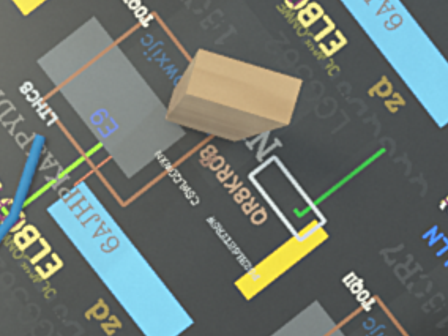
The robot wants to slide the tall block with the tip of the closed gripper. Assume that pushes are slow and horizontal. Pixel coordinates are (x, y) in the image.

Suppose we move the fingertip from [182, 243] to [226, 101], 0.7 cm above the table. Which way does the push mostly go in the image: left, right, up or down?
up

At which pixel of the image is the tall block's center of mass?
[220, 103]

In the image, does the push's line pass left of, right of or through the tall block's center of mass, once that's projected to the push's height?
Right of it

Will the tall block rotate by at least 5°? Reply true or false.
true
